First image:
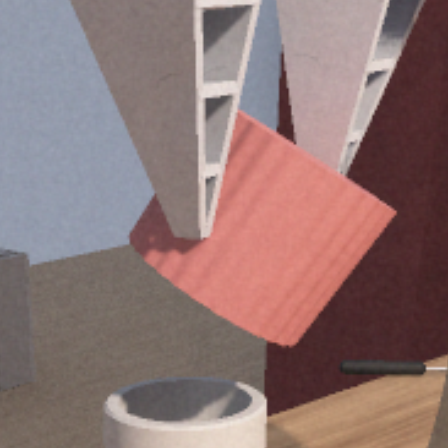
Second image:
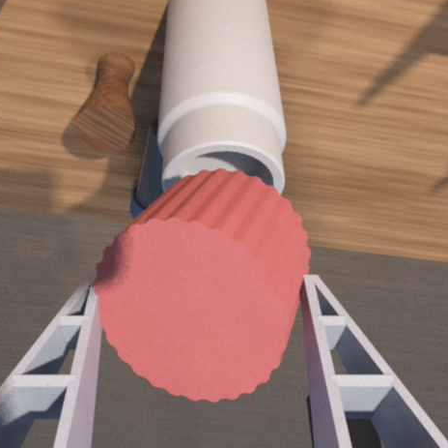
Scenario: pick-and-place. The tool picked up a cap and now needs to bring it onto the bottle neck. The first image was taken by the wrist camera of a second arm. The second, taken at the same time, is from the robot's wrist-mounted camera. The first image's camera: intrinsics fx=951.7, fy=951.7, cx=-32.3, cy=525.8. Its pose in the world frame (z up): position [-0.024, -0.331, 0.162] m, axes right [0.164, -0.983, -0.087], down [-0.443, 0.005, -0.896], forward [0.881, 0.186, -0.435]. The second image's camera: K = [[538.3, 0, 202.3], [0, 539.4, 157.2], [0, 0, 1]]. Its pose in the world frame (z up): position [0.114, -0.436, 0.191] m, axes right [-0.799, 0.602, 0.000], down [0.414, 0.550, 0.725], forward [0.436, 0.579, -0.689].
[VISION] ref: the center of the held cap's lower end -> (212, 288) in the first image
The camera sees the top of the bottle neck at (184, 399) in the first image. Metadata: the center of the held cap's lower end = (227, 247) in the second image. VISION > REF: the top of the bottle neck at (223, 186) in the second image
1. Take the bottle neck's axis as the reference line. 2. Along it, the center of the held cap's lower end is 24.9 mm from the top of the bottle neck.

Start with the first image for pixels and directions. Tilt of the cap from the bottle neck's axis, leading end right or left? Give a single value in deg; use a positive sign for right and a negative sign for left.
-34

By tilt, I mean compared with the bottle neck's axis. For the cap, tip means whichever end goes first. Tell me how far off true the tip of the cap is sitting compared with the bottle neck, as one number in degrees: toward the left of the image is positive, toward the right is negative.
34°

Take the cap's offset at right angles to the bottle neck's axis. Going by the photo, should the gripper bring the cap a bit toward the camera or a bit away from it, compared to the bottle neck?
A bit away from the camera, 3.8 mm.

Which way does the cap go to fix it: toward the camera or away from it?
Away from the camera, 3.8 mm.
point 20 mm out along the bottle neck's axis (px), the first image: (185, 308)
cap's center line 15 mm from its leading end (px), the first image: (257, 222)
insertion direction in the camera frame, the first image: [0.09, 0.90, 0.43]
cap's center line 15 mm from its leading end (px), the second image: (207, 277)
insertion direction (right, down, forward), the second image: [0.00, -0.73, 0.69]
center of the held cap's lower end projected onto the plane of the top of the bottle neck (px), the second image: (224, 170)
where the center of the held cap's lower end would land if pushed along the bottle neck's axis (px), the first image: (209, 405)

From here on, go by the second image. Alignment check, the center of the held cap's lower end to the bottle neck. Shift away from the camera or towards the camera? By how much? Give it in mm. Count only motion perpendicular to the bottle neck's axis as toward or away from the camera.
6.5 mm away

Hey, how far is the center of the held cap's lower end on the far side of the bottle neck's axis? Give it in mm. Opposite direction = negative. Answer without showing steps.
-6.5
